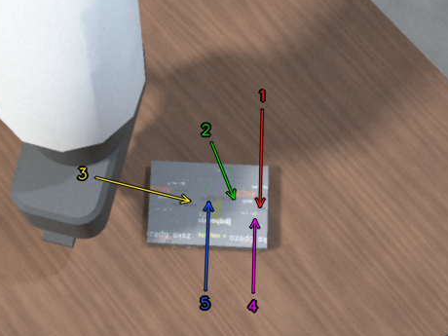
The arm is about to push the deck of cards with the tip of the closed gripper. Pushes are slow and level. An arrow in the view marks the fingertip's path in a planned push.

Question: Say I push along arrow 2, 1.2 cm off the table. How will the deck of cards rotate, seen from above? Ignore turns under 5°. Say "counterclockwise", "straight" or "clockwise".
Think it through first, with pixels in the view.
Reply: The push goes from (211, 142) to (233, 198).
In the view, it goes mostly down.
The center of mass is at (207, 206).
The push's line passes right of the center of mass.
Pushing down, right of the center of mass, turns it clockwise.
Answer: clockwise
